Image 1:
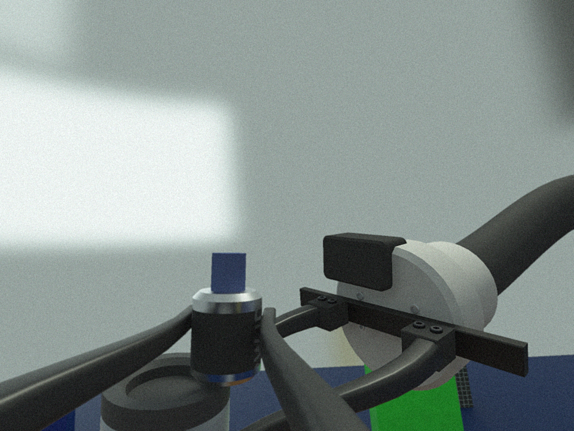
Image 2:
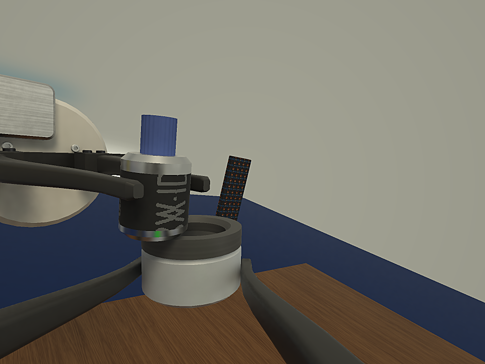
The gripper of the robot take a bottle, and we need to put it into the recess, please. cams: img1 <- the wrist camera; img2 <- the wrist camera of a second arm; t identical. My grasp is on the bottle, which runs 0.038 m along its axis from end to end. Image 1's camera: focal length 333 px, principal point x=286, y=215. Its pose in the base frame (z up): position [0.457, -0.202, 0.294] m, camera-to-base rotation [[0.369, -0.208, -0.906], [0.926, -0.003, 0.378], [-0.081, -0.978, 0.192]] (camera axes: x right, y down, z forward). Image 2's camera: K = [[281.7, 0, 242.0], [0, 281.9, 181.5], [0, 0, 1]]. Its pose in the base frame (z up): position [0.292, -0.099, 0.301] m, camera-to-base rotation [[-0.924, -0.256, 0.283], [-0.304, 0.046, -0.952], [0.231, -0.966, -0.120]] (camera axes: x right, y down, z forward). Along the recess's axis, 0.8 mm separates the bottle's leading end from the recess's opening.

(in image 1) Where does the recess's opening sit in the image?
x=170, y=376

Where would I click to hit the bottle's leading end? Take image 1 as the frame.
x=225, y=374

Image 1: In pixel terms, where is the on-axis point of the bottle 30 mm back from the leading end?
x=228, y=279

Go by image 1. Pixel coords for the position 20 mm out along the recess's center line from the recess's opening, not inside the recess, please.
x=172, y=312

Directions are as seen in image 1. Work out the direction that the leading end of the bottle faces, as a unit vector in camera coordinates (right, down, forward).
[-0.01, 1.00, -0.09]

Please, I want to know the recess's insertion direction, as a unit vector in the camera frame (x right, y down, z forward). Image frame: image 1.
[-0.03, 1.00, -0.02]

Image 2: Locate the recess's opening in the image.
x=193, y=225

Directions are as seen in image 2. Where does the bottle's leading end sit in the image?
x=153, y=232

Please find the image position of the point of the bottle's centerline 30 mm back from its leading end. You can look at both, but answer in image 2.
x=158, y=143

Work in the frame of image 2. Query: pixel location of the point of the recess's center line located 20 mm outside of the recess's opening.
x=193, y=173

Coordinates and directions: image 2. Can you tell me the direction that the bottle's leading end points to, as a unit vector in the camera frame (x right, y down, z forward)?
[-0.09, 0.99, 0.13]

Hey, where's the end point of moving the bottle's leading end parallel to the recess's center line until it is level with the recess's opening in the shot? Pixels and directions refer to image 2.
x=153, y=234

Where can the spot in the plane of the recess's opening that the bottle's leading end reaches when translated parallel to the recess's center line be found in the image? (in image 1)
x=225, y=377

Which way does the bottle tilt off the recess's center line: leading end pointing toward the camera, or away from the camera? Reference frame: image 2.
Away

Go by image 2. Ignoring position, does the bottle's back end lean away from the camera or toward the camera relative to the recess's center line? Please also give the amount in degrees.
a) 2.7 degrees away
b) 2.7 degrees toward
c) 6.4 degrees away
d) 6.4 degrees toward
b

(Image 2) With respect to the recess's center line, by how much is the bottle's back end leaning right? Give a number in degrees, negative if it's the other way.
+3.2

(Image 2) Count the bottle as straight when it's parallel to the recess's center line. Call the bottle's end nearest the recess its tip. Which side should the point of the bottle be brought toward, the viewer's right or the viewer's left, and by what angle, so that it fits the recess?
The viewer's right, 3.2°

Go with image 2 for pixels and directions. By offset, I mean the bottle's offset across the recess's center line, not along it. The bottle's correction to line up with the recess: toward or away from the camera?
Away

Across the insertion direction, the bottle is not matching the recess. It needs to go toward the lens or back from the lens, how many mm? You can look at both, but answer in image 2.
Back from the lens, 10.9 mm.

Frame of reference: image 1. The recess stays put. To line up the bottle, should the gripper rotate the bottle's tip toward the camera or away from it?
Rotate the tip 4.2° away from the camera.
